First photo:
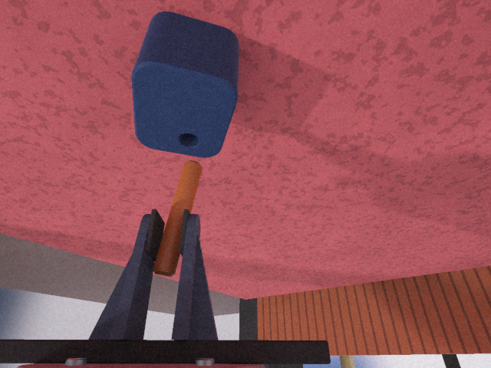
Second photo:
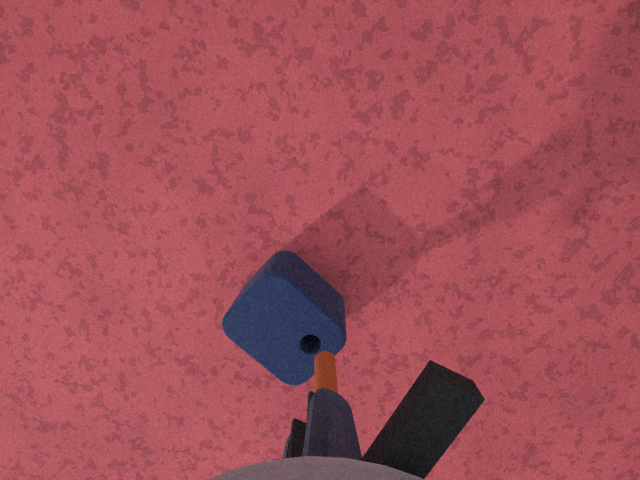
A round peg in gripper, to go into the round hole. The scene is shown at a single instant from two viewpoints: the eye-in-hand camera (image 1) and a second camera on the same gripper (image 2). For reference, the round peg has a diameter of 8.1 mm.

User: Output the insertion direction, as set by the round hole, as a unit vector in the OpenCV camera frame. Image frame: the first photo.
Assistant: [0.00, -0.84, 0.54]
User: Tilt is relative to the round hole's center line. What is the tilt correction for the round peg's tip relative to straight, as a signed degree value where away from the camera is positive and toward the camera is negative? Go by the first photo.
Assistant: +11.2°
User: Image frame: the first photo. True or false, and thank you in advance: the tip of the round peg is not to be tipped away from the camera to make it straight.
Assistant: False
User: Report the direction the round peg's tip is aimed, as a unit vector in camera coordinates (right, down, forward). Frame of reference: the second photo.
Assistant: [-0.03, -0.45, 0.89]
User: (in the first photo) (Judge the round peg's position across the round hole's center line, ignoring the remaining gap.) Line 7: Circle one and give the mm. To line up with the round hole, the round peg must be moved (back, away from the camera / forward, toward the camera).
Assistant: Forward, toward the camera, 4.9 mm
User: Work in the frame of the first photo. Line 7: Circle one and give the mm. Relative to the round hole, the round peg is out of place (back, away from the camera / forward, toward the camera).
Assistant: Back, away from the camera, 4.9 mm
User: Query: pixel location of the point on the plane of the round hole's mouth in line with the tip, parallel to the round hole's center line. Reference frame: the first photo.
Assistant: [195, 149]
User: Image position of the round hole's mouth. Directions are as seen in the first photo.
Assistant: [188, 140]
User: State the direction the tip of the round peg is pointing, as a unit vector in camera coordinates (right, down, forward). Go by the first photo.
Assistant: [0.17, -0.90, 0.40]
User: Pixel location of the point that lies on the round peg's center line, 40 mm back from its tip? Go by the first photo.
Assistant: [168, 257]
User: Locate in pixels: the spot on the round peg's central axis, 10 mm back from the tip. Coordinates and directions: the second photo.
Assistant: [325, 377]
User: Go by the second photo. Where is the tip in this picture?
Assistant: [324, 357]
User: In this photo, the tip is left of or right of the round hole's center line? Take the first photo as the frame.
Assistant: right
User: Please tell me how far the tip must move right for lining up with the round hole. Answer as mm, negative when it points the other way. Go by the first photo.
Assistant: -3.5
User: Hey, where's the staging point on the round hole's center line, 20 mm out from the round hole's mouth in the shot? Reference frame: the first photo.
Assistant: [182, 179]
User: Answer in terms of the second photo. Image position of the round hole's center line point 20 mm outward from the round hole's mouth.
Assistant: [307, 374]
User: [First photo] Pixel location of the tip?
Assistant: [193, 163]
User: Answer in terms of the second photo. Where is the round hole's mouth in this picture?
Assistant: [310, 344]
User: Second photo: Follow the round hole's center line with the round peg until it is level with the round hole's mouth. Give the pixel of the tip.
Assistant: [325, 345]
